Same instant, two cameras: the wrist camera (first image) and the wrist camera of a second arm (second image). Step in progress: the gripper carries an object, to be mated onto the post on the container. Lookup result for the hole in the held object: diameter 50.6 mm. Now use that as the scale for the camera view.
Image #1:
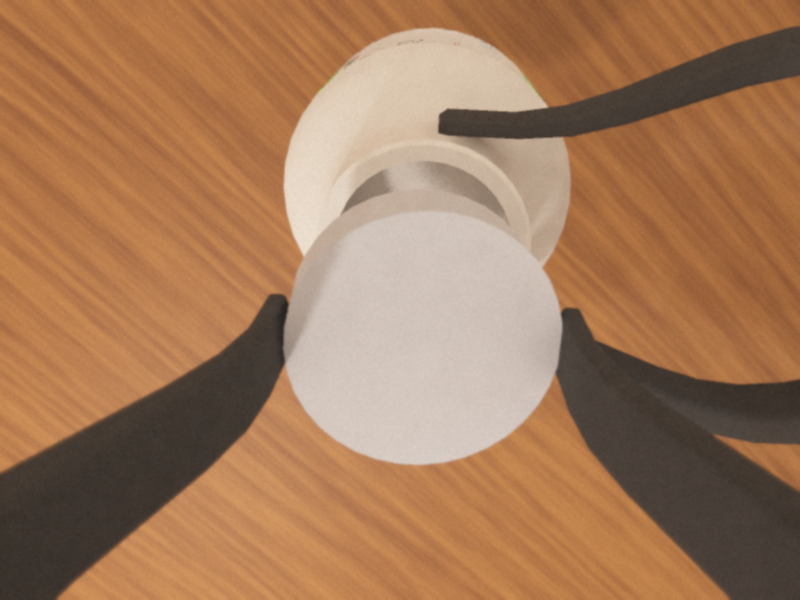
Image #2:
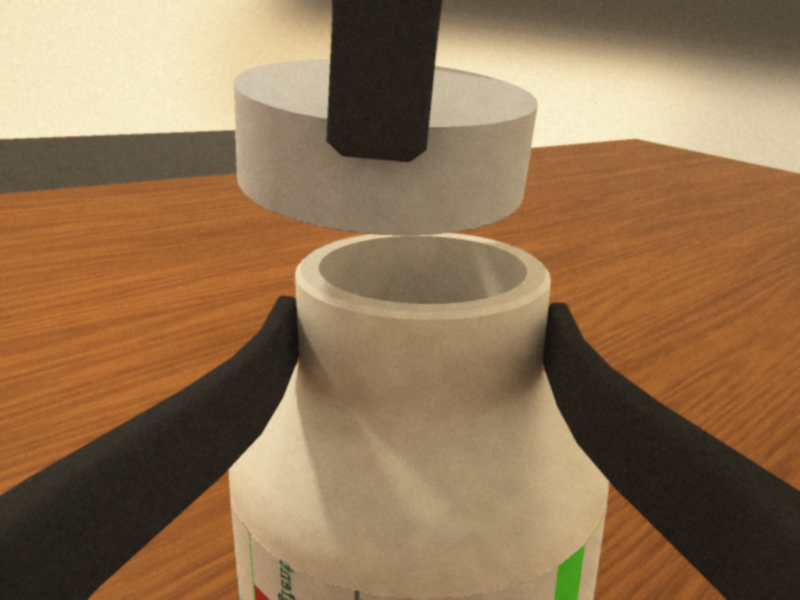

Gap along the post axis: 17 mm
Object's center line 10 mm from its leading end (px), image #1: (420,331)
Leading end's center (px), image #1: (416,311)

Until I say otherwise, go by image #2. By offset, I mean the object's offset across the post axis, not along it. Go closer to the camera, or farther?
Closer.
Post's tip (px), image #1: (422,248)
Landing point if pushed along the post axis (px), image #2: (381,263)

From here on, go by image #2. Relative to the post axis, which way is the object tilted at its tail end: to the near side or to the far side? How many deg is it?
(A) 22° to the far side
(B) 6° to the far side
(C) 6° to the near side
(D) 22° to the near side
C

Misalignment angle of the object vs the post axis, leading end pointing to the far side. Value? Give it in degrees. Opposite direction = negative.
6
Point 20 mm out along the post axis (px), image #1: (420,283)
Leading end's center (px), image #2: (381,180)
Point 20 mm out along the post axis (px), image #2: (425,163)
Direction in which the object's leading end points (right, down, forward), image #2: [-0.07, 0.88, 0.47]
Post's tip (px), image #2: (422,265)

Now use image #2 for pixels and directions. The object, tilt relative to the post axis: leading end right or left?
Left

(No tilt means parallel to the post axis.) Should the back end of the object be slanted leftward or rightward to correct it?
It should be slanted leftward.
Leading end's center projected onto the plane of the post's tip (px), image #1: (418,280)

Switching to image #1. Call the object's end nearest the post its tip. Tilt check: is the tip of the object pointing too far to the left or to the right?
left

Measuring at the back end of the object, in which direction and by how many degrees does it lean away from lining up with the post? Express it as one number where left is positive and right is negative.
-6°

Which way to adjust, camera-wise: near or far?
Near.

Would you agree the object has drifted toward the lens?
No
